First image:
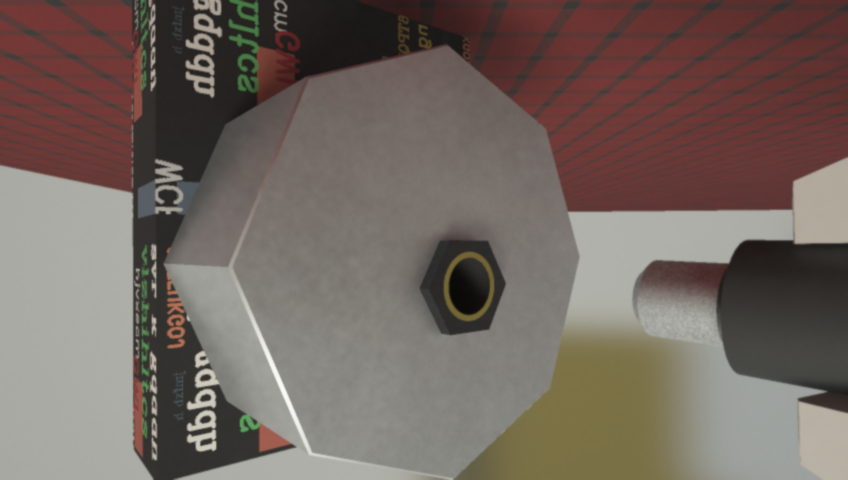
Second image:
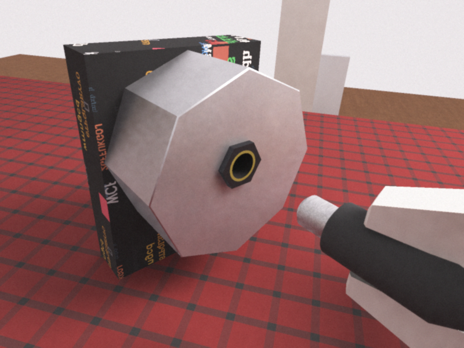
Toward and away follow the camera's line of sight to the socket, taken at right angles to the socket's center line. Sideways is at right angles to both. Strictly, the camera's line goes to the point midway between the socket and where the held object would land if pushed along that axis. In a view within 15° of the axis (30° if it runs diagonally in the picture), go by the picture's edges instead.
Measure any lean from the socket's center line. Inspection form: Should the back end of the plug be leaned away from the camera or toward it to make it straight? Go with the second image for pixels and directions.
The back end should be leaned 3° away from the camera.

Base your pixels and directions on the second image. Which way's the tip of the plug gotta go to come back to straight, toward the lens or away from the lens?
Toward

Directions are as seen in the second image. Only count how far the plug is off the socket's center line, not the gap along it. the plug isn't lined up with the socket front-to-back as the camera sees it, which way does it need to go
back, away from the camera

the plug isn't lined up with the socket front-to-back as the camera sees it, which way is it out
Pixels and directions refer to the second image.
forward, toward the camera

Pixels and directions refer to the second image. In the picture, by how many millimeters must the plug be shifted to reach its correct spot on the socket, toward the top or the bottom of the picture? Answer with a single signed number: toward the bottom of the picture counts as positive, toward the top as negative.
-2 mm
